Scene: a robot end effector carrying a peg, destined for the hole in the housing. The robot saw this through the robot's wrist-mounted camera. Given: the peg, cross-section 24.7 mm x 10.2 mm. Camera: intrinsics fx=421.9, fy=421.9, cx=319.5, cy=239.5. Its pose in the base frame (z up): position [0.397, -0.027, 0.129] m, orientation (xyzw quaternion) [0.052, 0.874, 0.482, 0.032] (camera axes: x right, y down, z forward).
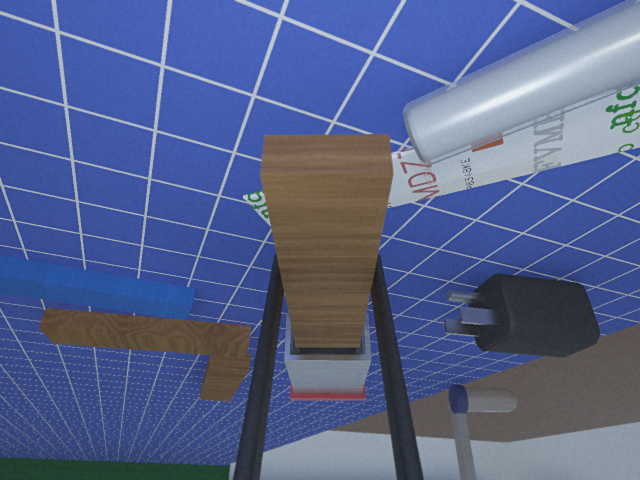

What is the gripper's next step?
It's lined up and straight, so slide it straight in.

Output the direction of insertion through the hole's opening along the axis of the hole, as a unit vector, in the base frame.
[0.11, 0.99, 0.00]

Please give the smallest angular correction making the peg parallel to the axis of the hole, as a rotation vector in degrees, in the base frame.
[0, 0, 0]

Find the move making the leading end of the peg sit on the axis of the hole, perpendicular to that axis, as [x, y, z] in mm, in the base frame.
[0.0, 0.0, -0.9]

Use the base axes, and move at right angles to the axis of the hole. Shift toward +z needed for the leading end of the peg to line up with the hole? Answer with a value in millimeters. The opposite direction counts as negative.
-0.9
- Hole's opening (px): [327, 336]
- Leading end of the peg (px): [327, 334]
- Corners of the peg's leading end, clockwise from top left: [296, 322], [358, 322], [359, 347], [295, 347]
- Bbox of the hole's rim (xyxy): [292, 320, 363, 352]
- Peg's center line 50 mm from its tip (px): [327, 276]
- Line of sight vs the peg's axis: 20°
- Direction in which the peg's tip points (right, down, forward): [0.02, 0.53, 0.85]
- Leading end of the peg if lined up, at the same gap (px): [327, 332]
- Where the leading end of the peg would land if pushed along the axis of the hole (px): [327, 338]
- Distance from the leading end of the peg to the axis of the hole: 0.9 mm
